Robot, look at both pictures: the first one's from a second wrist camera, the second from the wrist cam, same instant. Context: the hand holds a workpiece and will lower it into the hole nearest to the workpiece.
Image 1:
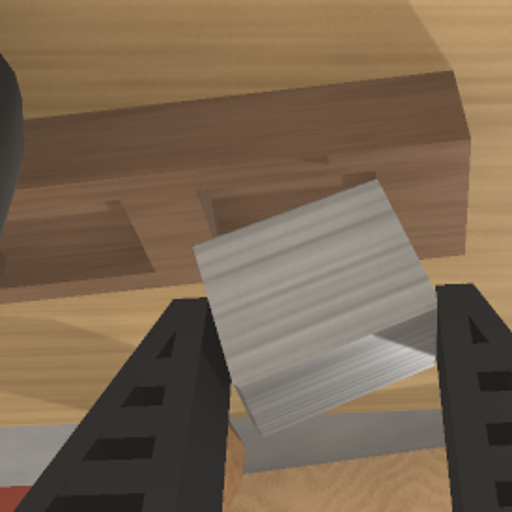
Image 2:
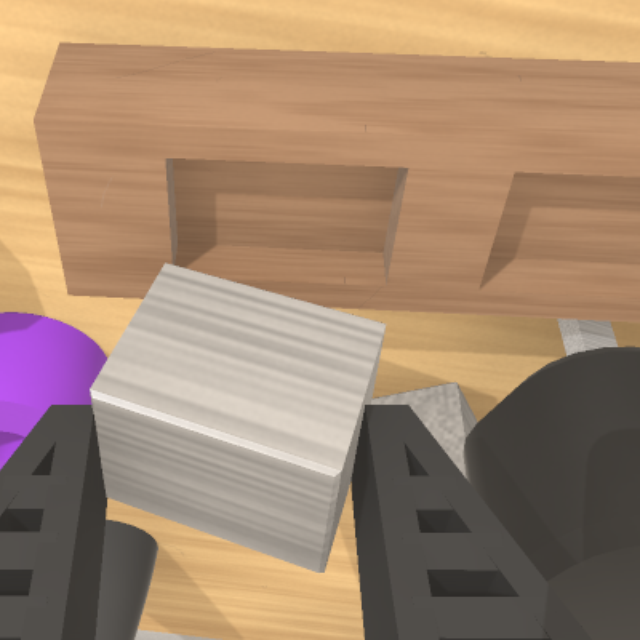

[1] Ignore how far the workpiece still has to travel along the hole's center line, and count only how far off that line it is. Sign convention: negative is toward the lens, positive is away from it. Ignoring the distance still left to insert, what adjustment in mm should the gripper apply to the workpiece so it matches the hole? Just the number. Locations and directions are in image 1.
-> 10
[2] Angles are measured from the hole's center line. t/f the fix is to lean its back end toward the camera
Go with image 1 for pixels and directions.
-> true
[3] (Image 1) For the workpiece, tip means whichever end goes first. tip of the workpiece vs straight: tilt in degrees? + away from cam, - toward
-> -2°
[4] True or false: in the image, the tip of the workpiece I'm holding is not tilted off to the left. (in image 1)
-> False
